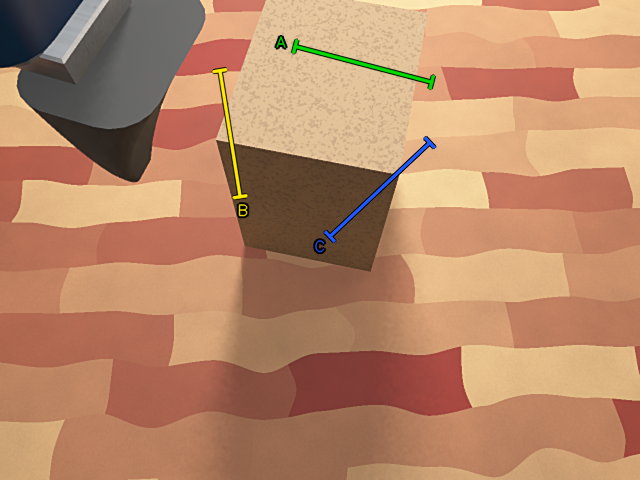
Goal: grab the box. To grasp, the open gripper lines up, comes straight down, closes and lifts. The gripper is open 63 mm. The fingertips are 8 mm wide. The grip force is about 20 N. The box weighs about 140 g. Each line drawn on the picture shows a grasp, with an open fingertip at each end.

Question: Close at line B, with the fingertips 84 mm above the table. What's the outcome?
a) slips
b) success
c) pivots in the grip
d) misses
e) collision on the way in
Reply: a
